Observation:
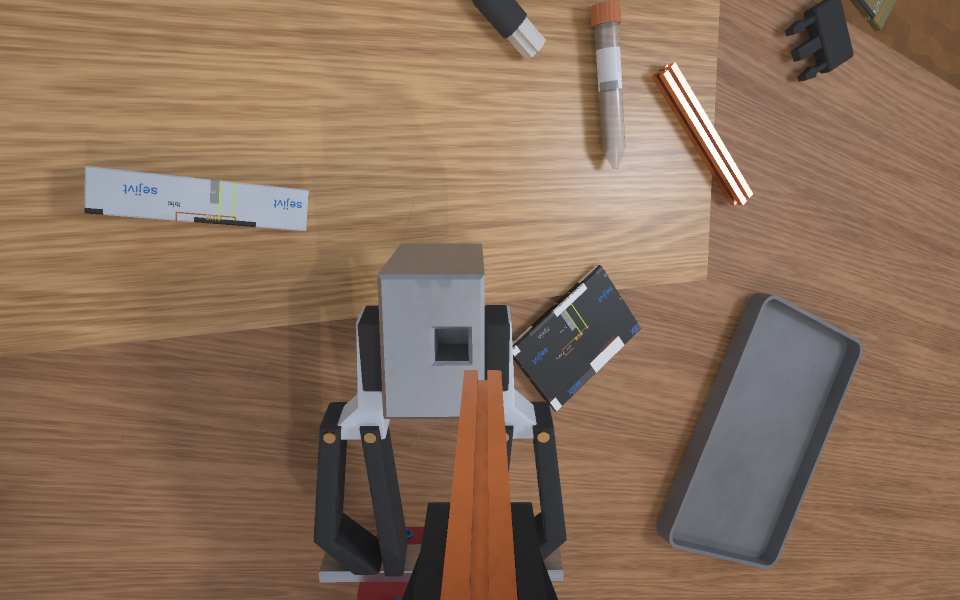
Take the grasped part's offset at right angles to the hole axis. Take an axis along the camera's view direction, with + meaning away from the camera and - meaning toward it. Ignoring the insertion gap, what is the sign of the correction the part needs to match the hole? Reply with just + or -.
+
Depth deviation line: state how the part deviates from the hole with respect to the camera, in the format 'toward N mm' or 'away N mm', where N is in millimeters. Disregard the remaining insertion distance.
toward 1.0 mm
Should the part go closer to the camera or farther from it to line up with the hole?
Farther
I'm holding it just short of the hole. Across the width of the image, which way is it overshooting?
To the right.
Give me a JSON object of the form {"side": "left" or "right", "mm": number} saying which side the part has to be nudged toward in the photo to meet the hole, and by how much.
{"side": "left", "mm": 9.9}
